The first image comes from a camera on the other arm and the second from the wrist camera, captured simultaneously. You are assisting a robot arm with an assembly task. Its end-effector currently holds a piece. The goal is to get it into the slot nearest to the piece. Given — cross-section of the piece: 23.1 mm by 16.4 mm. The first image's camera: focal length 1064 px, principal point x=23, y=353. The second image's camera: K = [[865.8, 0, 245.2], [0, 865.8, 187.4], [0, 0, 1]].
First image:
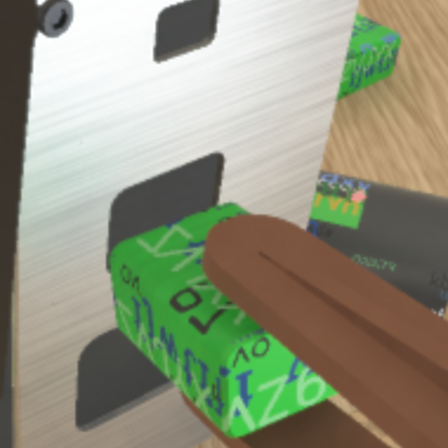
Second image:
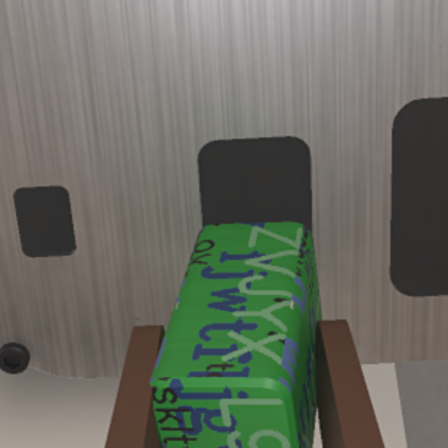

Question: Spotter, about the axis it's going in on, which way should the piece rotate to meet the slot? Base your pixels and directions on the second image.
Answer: Clockwise
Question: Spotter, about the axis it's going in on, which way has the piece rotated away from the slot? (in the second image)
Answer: Counterclockwise
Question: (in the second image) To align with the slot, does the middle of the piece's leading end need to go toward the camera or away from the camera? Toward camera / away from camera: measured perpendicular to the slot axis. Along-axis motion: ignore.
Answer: Toward
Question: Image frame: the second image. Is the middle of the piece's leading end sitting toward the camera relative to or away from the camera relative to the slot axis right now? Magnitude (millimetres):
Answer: 7 mm away
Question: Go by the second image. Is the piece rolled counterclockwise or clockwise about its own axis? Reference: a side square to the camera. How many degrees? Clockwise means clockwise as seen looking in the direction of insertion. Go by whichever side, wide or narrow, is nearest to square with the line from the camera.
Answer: 16 degrees counterclockwise
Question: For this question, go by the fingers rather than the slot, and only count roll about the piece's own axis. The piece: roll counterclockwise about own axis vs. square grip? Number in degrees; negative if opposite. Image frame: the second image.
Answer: 7
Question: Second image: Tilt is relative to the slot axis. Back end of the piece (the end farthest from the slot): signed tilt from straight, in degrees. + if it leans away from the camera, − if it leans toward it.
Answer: 9°
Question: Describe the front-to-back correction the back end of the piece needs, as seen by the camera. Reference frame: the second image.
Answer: Leaning toward the camera
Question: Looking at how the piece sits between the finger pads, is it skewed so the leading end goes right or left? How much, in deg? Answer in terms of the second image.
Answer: 10 degrees right
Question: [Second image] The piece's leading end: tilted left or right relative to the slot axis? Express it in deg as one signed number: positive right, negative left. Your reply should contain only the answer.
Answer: 10
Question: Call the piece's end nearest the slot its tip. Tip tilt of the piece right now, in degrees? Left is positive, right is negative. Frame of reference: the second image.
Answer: -10°
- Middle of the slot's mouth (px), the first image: x=165, y=213
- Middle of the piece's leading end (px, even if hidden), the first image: x=176, y=265
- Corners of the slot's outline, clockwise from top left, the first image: x=110, y=194, x=227, y=146, x=214, y=231, x=104, y=280
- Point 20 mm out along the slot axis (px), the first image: x=249, y=278
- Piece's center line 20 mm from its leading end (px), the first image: x=250, y=327
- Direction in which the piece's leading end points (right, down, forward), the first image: [-0.41, -0.49, 0.77]
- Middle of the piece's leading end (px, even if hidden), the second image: x=262, y=286
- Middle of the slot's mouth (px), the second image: x=256, y=210
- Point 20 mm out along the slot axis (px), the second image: x=261, y=271
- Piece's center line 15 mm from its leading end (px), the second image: x=248, y=357
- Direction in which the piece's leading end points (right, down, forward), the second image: [0.14, -0.53, 0.84]
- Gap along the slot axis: 11 mm
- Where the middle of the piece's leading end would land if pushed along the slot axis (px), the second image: x=260, y=251
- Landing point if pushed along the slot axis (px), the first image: x=131, y=229
